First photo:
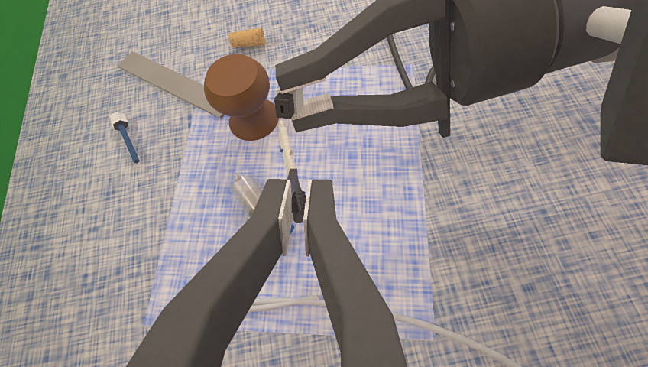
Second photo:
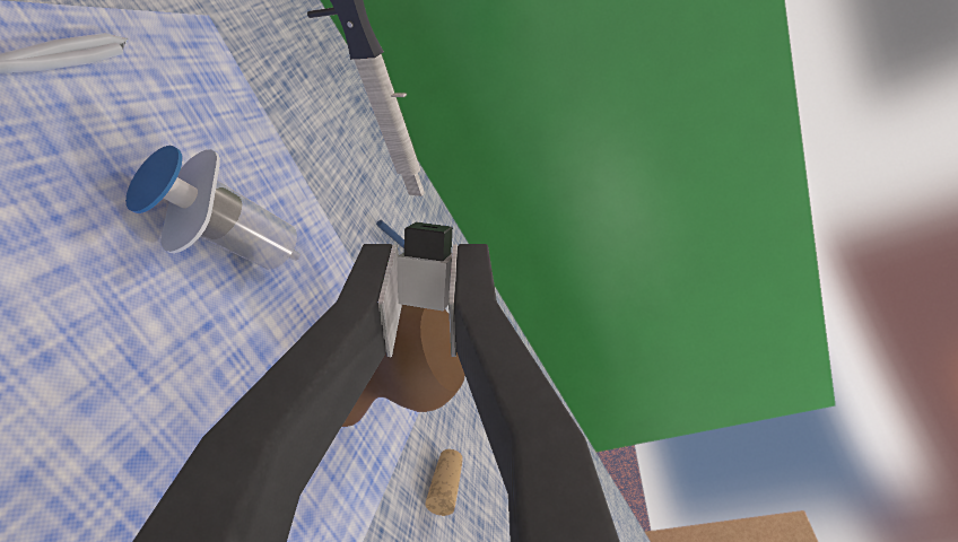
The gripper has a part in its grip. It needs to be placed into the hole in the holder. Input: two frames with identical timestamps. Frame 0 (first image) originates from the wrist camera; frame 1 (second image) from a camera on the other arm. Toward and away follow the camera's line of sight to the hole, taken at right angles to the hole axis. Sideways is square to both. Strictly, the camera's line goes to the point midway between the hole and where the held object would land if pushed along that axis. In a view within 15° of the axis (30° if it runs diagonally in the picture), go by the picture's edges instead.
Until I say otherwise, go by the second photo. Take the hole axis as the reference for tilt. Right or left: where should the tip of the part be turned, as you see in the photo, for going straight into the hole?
left

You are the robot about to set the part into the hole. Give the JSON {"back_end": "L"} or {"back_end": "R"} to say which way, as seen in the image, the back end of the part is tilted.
{"back_end": "L"}

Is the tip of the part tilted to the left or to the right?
The tip is tilted to the right.

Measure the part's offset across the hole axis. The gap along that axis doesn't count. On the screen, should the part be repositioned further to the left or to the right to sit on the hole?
It should be repositioned further to the right.

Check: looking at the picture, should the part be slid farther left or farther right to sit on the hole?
Farther right

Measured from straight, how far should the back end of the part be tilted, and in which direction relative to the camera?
21°, away from the camera

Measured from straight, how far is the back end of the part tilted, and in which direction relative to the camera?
21°, toward the camera
